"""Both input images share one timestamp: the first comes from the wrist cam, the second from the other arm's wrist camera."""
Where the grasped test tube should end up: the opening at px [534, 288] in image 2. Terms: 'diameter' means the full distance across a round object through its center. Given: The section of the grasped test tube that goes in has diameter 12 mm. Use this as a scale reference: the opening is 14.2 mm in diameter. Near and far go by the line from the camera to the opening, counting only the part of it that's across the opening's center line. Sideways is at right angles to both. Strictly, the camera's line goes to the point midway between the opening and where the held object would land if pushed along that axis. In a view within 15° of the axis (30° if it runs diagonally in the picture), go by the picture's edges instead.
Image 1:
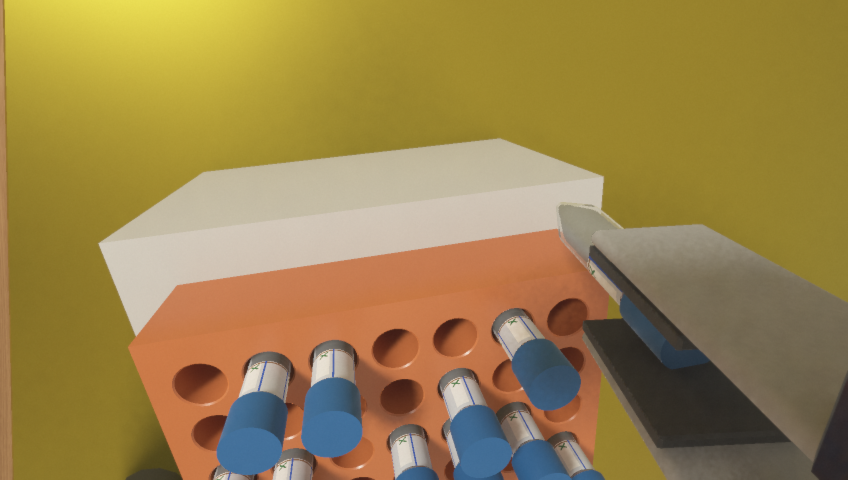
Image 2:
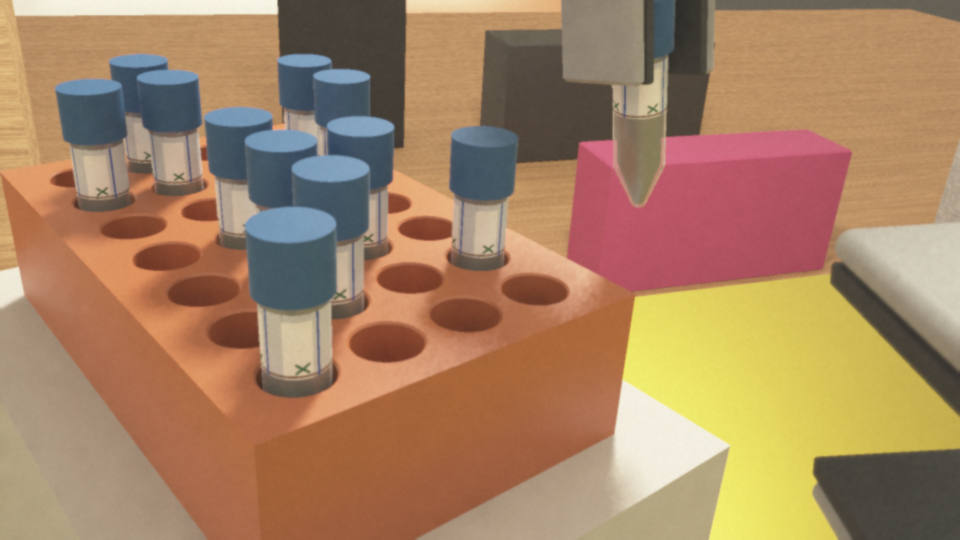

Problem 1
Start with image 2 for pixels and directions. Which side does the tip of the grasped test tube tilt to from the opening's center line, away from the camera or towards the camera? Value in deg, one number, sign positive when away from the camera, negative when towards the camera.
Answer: 7
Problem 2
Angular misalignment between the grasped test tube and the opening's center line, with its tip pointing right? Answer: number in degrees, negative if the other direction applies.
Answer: 7
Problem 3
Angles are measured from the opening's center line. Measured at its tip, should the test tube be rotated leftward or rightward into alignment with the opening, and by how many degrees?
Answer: Leftward, 7°
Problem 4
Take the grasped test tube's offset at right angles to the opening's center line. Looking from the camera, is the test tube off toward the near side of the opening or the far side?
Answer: Far side
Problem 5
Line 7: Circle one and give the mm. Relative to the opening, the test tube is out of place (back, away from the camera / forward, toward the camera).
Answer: Back, away from the camera, 36.7 mm
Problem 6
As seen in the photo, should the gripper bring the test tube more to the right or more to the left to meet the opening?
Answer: It should bring it more to the left.
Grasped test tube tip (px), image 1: [561, 206]
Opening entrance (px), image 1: [568, 318]
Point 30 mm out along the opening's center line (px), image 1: [625, 378]
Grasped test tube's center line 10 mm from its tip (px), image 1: [579, 224]
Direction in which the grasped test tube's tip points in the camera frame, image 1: [-0.19, -0.51, 0.84]
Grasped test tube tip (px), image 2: [638, 204]
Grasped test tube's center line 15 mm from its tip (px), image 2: [639, 148]
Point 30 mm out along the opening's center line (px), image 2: [547, 154]
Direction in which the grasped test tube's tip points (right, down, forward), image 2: [0.09, 0.84, 0.53]
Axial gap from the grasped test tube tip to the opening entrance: 7.3 mm
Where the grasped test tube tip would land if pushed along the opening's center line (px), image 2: [634, 232]
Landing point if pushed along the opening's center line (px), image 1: [548, 199]
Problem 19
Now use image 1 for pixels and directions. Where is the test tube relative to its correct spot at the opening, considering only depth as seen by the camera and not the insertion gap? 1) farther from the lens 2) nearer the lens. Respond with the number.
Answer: 2
